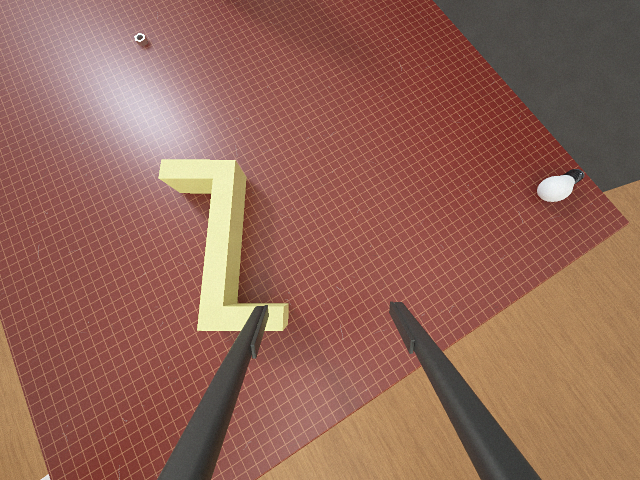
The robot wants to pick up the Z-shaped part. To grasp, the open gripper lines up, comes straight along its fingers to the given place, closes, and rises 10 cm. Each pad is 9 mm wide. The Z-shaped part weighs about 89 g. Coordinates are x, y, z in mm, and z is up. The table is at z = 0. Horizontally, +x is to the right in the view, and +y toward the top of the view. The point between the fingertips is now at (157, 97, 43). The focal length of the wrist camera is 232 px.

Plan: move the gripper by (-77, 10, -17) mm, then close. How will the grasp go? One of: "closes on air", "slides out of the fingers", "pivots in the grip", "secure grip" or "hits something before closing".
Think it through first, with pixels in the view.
Open fingertips: (166, 293) and (274, 290)
Their height above the table: 26 mm
Way in: clear.
The fingers overlap it by 6 mm from their tips.
Width at the pads: 15 mm
Once gripped, the pads press on it head-on.
Weight: about 89 g
Center of mass: (225, 242)
The pads can hold that.
Answer: secure grip

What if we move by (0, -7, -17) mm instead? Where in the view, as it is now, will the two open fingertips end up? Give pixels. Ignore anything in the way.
(273, 318) and (382, 315)

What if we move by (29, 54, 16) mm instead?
(314, 221) and (439, 218)
